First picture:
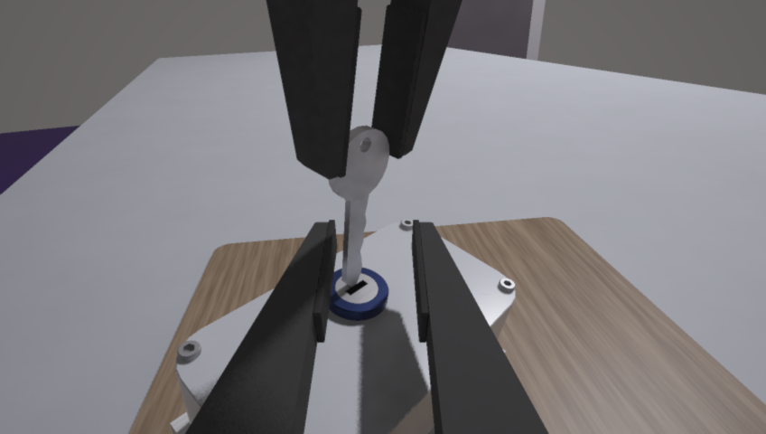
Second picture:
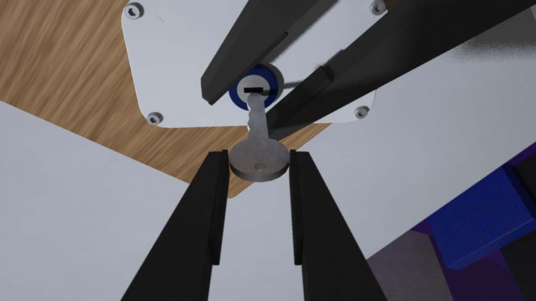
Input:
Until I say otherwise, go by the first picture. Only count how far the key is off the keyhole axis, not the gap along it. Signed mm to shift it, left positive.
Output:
-1.6 mm

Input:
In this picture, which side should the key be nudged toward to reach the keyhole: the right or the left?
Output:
It should be nudged toward the right.

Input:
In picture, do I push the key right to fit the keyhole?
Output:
Yes

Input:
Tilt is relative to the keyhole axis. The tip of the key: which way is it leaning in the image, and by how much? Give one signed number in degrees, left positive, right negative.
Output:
-1.9°

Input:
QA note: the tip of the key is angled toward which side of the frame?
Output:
Right

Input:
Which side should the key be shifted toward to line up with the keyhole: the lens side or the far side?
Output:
the lens side

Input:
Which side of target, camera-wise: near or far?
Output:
Far.

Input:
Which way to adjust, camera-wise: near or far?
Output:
Near.
